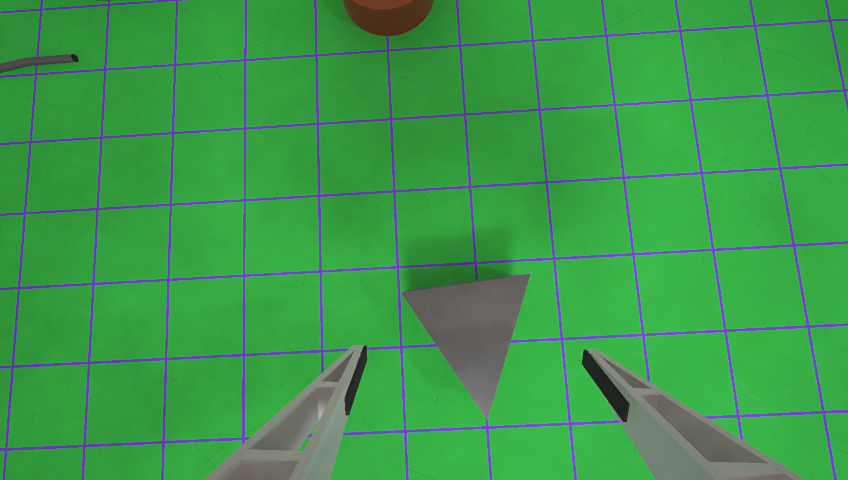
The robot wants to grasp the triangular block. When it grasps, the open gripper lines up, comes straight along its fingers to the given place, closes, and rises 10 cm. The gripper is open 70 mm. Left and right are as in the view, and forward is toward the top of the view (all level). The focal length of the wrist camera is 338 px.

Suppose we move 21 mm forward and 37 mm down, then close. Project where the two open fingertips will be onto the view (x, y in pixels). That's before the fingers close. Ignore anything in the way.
(383, 285) and (542, 287)

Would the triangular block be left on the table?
No.

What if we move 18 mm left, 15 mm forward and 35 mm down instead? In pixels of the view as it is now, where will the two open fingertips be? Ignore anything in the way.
(341, 300) and (502, 303)

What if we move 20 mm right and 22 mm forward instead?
(428, 286) and (641, 289)

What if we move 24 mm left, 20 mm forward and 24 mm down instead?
(321, 287) and (493, 290)

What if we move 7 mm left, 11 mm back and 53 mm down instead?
(374, 350) and (520, 353)

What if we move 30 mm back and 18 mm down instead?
(375, 425) and (564, 429)

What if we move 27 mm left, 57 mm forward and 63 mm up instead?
(138, 76) and (569, 75)

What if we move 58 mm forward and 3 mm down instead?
(371, 182) and (570, 183)

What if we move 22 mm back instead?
(365, 421) and (585, 427)
